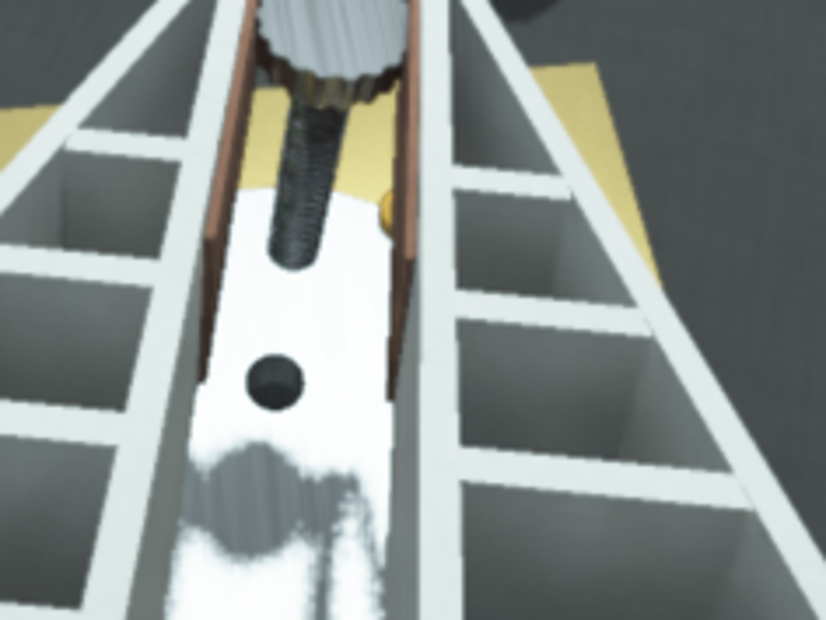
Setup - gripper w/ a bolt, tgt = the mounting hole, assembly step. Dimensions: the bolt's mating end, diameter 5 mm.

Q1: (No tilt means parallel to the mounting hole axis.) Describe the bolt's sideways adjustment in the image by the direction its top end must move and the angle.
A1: Left, 4°
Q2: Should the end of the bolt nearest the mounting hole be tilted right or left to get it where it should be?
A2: right
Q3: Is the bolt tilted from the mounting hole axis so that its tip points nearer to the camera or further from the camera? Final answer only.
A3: nearer
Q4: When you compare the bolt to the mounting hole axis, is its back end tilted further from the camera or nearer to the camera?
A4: further
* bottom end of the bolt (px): [292, 250]
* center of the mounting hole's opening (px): [275, 382]
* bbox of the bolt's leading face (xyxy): [264, 228, 320, 274]
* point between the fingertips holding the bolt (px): [331, 27]
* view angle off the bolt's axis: 37°
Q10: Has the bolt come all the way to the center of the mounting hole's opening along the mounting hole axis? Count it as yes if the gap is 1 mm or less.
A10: no
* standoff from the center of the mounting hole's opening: 27.4 mm
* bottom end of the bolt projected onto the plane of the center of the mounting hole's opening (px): [281, 382]
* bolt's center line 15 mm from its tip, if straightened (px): [299, 159]
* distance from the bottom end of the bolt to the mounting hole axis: 0.7 mm
